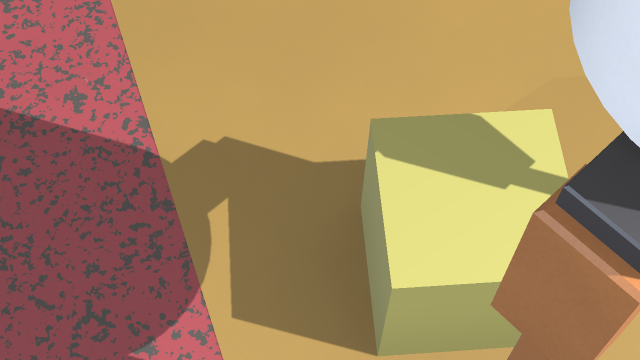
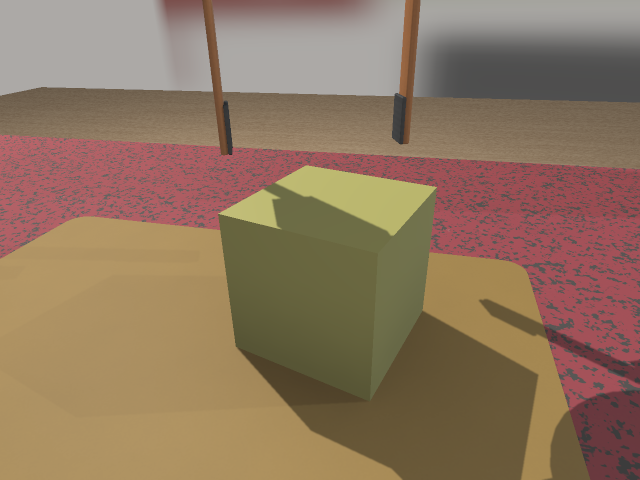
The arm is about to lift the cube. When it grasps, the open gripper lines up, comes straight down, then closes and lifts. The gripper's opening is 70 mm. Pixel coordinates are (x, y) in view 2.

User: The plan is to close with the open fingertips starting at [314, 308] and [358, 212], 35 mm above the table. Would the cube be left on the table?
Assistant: No.
